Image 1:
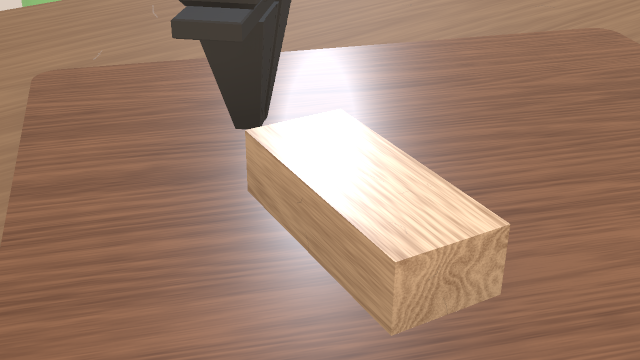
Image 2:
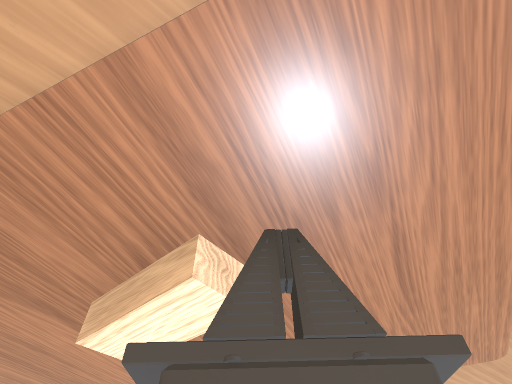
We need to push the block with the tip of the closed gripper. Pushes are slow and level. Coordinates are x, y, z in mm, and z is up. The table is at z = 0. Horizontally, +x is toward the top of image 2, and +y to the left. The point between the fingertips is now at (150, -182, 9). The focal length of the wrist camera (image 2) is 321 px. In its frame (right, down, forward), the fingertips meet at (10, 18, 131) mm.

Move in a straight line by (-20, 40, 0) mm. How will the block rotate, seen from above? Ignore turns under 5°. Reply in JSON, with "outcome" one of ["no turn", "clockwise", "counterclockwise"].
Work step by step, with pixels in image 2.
The push goes from (280, 236) to (189, 267).
In image 2, it goes mostly left.
The center of mass is at (163, 306). Projected to the push's height, it's at (164, 302).
The push's line passes above the center of mass.
Pushing left, above the center of mass, turns it counterclockwise.
Answer: {"outcome": "counterclockwise"}

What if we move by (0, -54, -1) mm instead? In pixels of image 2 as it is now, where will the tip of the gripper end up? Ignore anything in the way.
(411, 233)
